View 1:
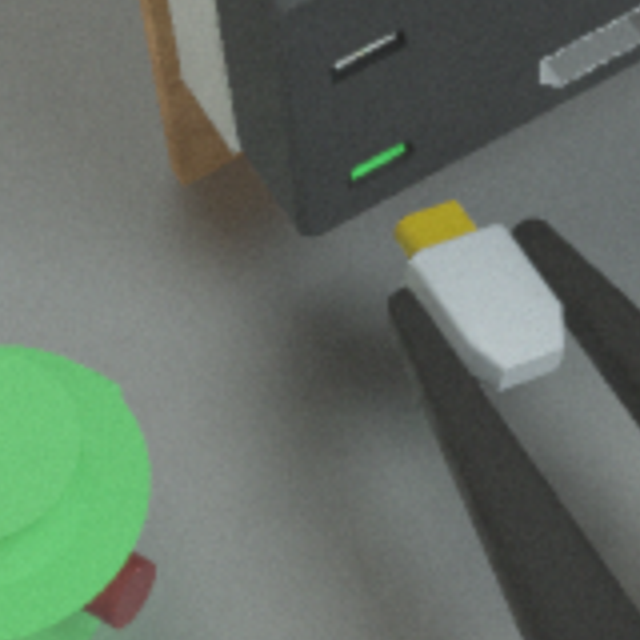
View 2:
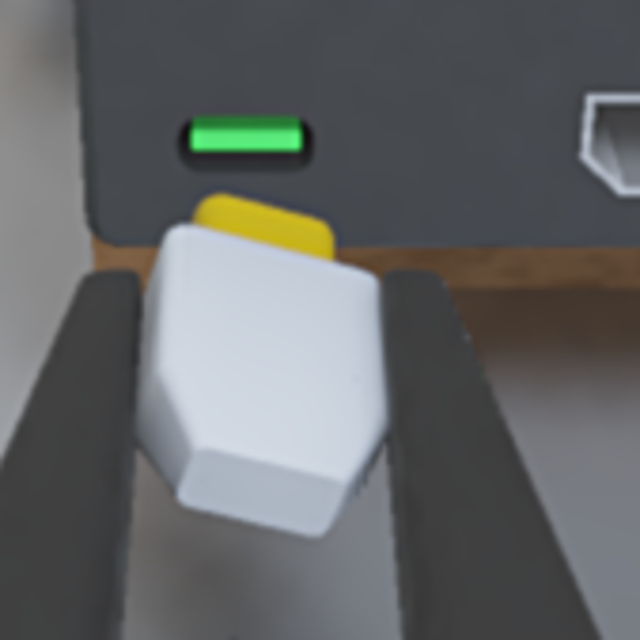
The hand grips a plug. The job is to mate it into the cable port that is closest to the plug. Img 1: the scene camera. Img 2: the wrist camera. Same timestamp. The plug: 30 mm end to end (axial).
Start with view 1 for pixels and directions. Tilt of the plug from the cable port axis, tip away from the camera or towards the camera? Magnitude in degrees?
0°

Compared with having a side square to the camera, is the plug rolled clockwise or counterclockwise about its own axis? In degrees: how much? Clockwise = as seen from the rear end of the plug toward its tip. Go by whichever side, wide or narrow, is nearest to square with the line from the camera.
33° clockwise

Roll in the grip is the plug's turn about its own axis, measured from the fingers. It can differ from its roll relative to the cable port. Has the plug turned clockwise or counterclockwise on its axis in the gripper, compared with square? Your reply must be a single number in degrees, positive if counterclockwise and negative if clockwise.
-18

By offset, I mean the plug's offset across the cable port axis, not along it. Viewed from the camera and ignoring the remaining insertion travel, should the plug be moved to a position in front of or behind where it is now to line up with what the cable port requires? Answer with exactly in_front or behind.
in_front

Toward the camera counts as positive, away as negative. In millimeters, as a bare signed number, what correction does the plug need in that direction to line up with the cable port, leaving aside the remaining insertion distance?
1.8

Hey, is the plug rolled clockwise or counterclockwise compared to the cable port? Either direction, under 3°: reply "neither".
Clockwise

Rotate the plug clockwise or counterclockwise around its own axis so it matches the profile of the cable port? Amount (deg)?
18° counterclockwise

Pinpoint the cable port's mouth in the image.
[380, 166]

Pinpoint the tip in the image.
[425, 218]

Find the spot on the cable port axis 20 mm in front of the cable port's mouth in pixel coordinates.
[450, 264]

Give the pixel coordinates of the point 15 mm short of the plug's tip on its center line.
[478, 293]

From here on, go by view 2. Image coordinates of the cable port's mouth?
[246, 145]

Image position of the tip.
[262, 233]

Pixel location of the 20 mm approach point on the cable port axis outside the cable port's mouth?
[244, 288]

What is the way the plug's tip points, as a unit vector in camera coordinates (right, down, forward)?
[0.00, -0.52, 0.86]

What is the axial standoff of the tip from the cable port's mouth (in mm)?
10.6

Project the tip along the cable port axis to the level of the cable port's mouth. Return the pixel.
[262, 160]

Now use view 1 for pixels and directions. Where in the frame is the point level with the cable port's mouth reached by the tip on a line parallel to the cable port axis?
[388, 167]

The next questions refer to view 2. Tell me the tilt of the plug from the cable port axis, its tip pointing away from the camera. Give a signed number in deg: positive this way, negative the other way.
0

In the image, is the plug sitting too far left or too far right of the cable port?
Right
